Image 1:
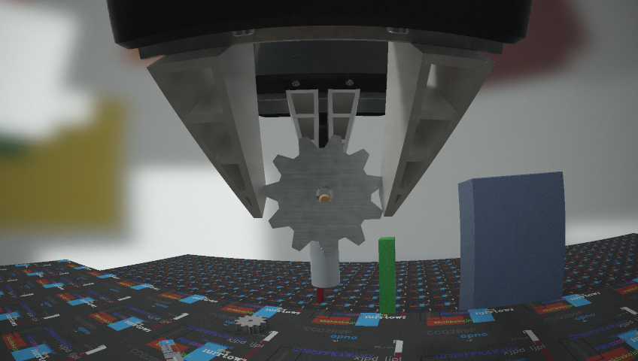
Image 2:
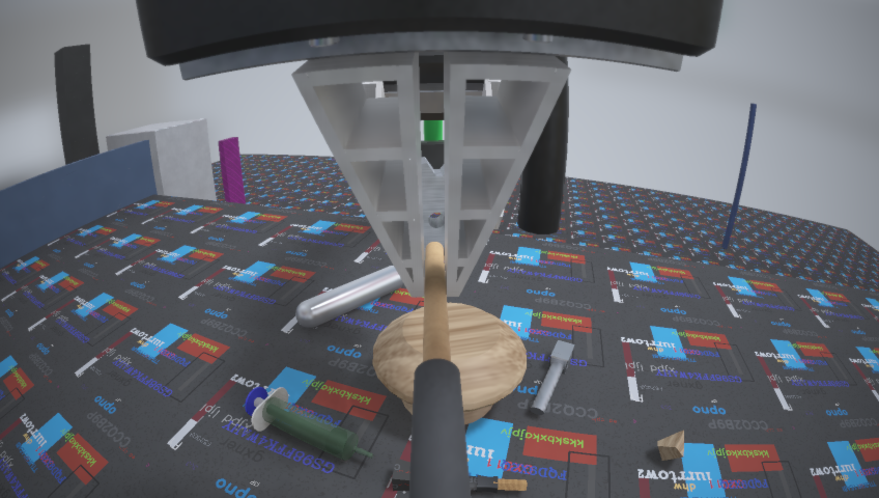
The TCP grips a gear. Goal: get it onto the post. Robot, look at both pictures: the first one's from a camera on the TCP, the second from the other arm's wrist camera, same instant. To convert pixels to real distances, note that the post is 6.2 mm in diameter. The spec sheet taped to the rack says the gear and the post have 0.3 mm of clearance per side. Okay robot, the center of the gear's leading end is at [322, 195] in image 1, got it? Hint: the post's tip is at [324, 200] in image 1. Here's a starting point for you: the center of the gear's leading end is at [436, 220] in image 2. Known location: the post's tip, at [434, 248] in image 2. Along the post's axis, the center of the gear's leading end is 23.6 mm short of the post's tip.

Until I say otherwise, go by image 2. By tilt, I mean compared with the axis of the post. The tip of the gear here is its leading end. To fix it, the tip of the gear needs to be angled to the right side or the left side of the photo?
It needs to be angled to the left side.

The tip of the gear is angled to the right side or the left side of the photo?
It is angled to the right side.

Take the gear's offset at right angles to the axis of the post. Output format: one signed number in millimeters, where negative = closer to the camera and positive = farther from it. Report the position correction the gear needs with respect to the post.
1

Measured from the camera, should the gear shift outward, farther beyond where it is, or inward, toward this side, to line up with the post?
Outward

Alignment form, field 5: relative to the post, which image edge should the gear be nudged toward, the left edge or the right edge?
Left edge

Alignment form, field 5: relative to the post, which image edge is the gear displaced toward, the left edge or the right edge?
Right edge

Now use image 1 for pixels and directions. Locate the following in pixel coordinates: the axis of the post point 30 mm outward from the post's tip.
[325, 198]

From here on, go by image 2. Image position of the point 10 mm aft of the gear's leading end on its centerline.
[434, 212]

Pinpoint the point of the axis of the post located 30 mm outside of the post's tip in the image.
[433, 218]

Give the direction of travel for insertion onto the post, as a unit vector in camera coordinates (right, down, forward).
[0.02, 0.42, -0.91]

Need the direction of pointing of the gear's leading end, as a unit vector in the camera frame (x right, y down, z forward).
[0.10, 0.42, -0.90]

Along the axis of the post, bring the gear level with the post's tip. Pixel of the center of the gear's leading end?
[437, 244]

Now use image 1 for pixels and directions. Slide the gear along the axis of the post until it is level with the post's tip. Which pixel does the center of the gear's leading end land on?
[322, 197]

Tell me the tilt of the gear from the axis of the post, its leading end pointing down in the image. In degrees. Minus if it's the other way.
0

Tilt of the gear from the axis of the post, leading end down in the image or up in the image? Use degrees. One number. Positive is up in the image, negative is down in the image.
0
